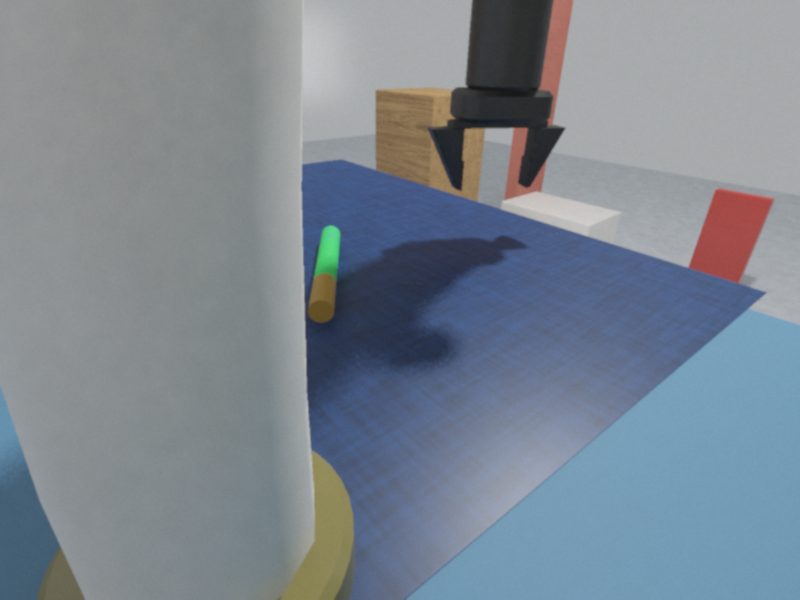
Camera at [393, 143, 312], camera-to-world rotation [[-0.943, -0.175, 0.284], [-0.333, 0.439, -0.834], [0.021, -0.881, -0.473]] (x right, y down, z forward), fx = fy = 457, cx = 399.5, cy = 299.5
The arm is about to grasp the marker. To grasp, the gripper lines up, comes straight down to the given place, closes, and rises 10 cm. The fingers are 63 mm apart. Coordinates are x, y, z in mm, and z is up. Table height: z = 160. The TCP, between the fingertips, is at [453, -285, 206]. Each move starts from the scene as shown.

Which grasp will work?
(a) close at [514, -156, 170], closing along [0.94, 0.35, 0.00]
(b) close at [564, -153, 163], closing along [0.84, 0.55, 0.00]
(b)

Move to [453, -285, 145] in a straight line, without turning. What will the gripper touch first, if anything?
The table

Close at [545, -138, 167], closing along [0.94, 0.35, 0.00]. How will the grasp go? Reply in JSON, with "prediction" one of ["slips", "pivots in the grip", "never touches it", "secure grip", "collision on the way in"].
{"prediction": "secure grip"}

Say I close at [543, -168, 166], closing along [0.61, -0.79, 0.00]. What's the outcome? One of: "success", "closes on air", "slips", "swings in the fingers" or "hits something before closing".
hits something before closing

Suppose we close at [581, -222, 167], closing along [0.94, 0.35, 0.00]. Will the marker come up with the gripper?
No

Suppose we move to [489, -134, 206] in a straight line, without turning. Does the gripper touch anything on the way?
No.

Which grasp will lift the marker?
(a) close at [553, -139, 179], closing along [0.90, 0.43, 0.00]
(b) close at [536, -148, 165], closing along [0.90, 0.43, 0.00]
(b)

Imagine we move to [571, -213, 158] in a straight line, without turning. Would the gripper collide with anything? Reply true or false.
true
